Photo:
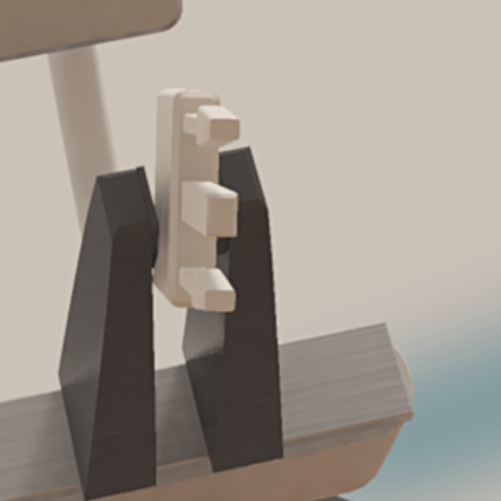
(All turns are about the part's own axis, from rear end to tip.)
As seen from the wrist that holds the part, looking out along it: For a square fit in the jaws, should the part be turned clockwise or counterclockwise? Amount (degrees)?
Clockwise, 12 deg

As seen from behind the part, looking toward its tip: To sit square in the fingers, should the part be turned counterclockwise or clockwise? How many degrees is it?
Clockwise, 12 deg

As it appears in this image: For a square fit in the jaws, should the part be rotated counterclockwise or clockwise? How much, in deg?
Counterclockwise, 12 deg

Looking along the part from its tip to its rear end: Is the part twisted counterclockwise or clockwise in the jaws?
Clockwise

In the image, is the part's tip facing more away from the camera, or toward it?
Toward
